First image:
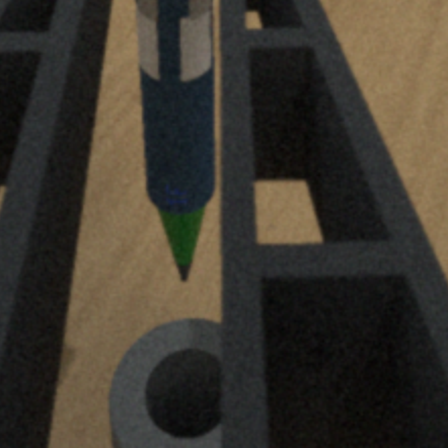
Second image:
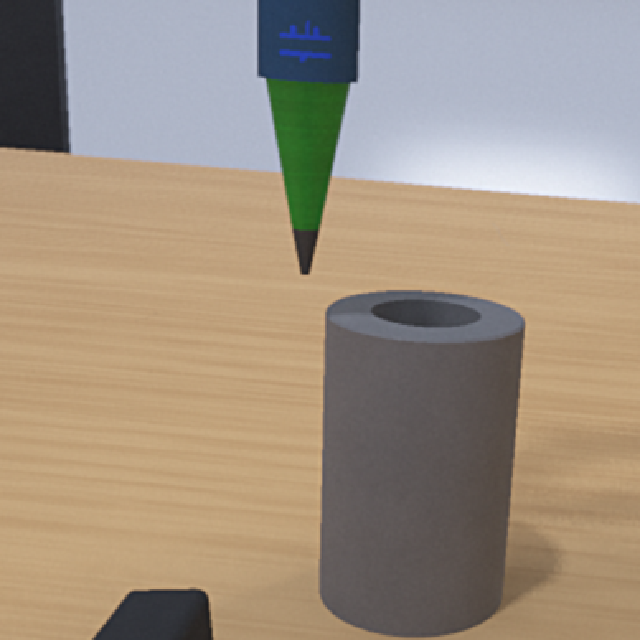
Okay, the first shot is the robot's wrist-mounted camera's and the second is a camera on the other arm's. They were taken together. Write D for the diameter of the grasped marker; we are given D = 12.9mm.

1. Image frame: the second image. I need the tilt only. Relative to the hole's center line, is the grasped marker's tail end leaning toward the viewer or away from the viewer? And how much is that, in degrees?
0°
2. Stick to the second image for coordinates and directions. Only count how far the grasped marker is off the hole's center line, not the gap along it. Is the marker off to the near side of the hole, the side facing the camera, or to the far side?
near
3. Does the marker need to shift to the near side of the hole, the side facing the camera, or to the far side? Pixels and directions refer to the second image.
far
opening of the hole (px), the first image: [188, 391]
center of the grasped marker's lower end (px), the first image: [184, 279]
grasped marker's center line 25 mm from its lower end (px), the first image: [181, 188]
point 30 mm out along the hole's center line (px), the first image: [185, 280]
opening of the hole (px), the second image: [426, 312]
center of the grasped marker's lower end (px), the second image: [305, 274]
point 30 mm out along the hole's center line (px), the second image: [437, 100]
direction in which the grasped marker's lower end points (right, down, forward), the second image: [-0.07, 0.95, 0.32]
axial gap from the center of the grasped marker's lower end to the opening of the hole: 6.1 mm
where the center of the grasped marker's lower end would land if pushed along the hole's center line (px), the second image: [304, 317]
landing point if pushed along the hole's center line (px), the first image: [185, 300]
